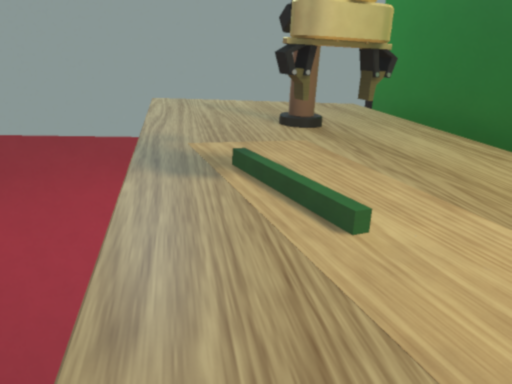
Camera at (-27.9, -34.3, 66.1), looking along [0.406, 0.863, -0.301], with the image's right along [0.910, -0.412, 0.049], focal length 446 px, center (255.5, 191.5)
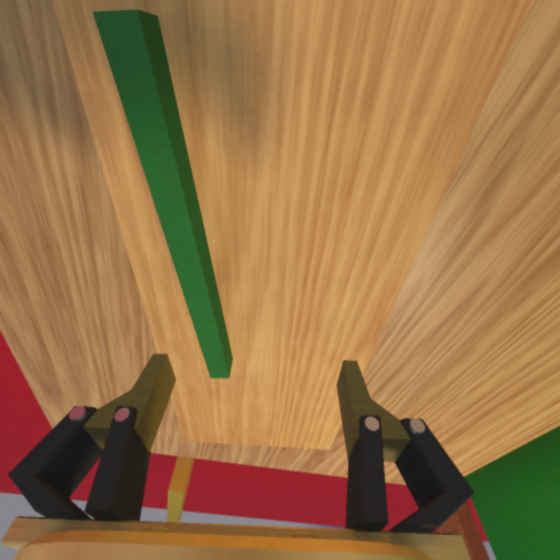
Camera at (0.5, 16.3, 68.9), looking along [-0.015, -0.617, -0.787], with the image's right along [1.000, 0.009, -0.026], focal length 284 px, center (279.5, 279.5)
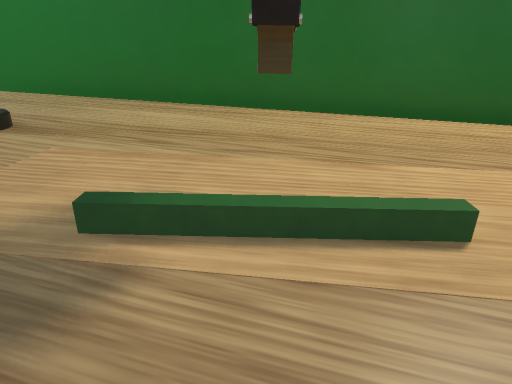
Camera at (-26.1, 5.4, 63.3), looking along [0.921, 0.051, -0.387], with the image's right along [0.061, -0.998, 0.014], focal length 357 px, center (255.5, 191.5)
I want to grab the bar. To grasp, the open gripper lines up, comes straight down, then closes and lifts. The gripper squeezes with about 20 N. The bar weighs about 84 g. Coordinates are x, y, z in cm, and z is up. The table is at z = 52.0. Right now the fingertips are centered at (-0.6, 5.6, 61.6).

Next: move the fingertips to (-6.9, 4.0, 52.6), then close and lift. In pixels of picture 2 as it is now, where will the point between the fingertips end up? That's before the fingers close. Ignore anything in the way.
(181, 272)

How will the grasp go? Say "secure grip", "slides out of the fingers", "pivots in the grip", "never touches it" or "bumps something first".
secure grip

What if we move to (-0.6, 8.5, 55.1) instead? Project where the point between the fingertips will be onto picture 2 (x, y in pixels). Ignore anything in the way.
(264, 235)

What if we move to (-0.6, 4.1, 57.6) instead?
(263, 324)

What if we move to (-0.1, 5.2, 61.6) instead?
(268, 376)

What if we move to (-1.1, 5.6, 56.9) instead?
(255, 297)
